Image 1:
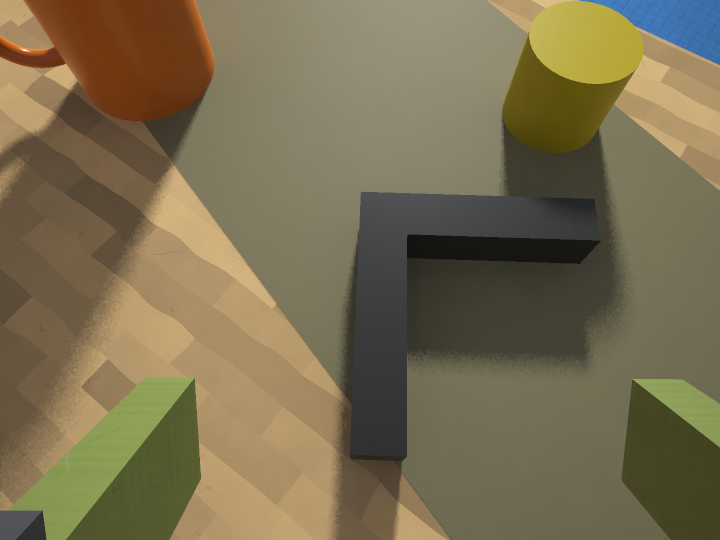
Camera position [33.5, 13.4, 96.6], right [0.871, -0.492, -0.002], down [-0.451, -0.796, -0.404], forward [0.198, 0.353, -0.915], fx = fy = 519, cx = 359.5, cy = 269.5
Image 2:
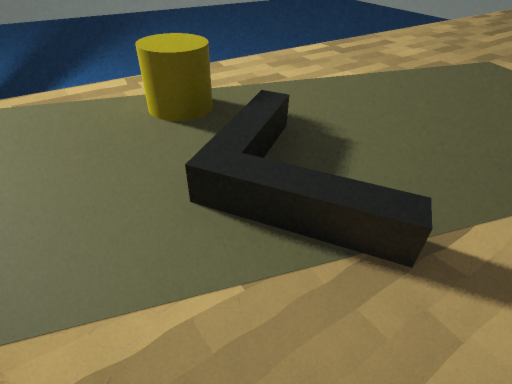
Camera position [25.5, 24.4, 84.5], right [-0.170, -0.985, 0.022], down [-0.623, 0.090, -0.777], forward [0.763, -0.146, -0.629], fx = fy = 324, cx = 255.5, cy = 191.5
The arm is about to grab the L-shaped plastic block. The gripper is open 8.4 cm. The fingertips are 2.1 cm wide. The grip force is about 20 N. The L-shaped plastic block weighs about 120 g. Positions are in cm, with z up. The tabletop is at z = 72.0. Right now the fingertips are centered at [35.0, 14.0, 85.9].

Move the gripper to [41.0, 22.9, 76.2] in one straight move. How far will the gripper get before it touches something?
All the way

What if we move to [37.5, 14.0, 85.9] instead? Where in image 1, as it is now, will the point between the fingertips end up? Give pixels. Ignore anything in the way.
[514, 364]

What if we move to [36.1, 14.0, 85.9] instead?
[455, 399]

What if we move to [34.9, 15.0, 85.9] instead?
[383, 386]
